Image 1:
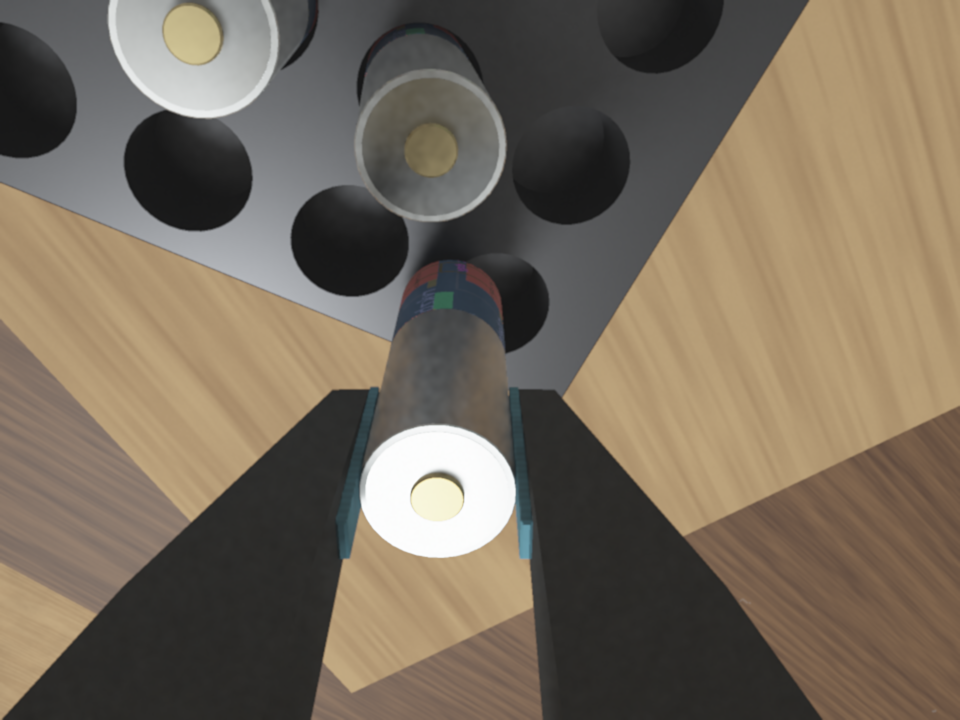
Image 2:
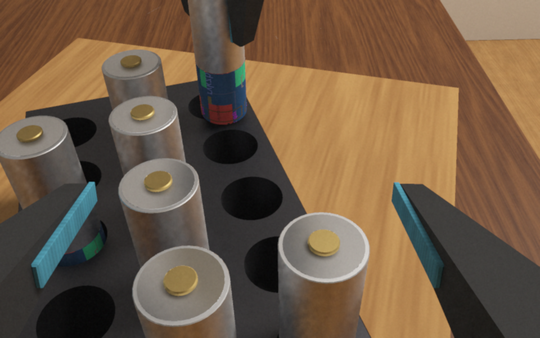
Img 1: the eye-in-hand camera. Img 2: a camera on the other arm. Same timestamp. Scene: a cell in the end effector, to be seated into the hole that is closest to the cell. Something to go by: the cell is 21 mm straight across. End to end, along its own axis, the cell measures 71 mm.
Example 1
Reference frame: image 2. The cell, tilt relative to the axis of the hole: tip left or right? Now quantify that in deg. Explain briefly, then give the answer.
Tip at (224, 109)
50 mm back along its center line: (216, 12)
If it were straight, that would be at (214, 6)
The difference has a component of 1.2 px right
At about 2.54 px/mm, that's 1.2 / 2.54 = 0.5 mm
Its tail end leans asin(0.5 / 50) = 1° that way, so its tip points left
Answer: Left, 1°
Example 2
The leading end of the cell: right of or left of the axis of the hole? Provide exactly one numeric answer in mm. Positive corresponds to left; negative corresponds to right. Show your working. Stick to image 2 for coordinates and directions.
Tip at (224, 109), hole at (213, 105)
Gap along the axis ≈ 2.1 mm
Pushed straight in, it lands at (224, 113)
Its miss has a component of 10.4 px right
Scale that way ≈ 2.13 px/mm
Offset = 10.4 / 2.13 = 4.9 mm
Answer: -4.9
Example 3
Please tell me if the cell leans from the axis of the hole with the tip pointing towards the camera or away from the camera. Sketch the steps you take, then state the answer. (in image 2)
If it were straight, the cell would be seen about 55° from end-on
It's seen about 50° from end-on
Its tail end leans 55 - 50 = 5° towards the camera, so its tip points away from the camera
Answer: Away
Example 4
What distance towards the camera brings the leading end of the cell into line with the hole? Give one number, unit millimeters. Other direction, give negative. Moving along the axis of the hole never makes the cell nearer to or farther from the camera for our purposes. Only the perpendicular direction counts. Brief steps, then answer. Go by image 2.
Image 2: tip at (224, 109), hole at (213, 105)
Image 1: tip at (451, 307), hole at (494, 306)
Let g be the gap along the axis, d the offset away from image 2's camera, and s the offset to the right in image 2
s ≈ 4.9 mm
In image 2 it looks -2.7 mm out along the axis: 0.83 g + 0.56 d - 0.01 s = -2.7
In image 1 it looks -8.8 mm across the axis (right is positive): 0.62 d - 0.79 s = -8.8
Solving: g = 2.2 mm, d = -8.0 mm
Answer: -8.0
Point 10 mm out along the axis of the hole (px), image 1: (499, 325)
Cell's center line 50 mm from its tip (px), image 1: (442, 422)
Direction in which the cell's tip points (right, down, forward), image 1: [-0.01, -0.41, 0.91]
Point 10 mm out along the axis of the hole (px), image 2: (211, 87)
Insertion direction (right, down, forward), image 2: [0.02, 0.75, 0.66]
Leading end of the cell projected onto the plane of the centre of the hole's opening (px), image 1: (450, 303)
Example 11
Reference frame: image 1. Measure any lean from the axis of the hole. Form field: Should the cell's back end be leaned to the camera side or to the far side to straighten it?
The back end should be leaned 4° to the far side.
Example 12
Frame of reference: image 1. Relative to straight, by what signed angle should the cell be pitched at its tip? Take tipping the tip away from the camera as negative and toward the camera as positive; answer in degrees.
+4°
